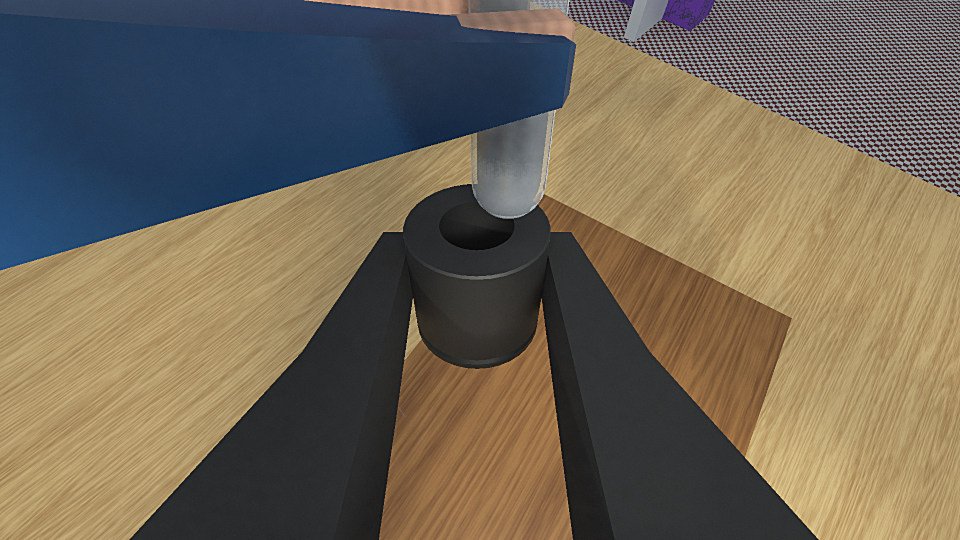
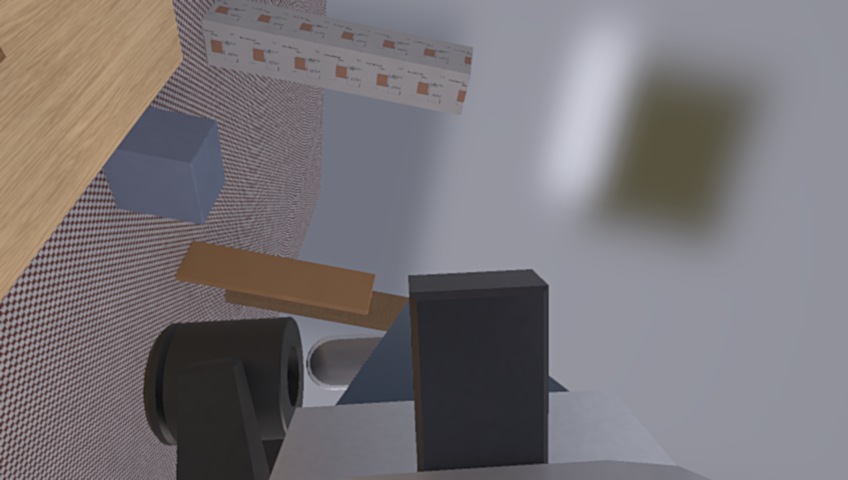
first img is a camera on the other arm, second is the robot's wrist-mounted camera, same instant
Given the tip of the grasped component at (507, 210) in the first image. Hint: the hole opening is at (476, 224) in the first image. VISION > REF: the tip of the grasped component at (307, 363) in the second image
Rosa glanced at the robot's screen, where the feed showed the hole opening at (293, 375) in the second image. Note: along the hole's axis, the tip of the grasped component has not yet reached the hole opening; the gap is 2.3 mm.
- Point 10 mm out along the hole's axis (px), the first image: (476, 180)
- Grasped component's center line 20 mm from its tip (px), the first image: (512, 109)
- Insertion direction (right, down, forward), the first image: [0.00, 0.70, 0.71]
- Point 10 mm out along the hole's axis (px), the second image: (335, 373)
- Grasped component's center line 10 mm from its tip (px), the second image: (346, 361)
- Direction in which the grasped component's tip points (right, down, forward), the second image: [-1.00, 0.05, -0.04]
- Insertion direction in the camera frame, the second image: [-1.00, 0.05, -0.04]
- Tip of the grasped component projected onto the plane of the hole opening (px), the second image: (297, 364)
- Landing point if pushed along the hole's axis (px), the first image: (506, 220)
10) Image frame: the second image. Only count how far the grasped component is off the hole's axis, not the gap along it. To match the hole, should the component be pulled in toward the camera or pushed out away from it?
Pulled in
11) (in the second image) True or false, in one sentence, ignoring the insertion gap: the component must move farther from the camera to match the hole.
False, it must not move farther from the camera.
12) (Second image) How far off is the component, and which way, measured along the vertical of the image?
3 mm toward the top
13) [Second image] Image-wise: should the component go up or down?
Down
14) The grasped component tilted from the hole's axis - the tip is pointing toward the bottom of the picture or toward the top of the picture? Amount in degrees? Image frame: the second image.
0°
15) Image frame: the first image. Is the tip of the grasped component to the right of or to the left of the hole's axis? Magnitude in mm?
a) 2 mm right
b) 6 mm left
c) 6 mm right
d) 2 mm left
c
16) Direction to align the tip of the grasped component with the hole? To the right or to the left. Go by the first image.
Left
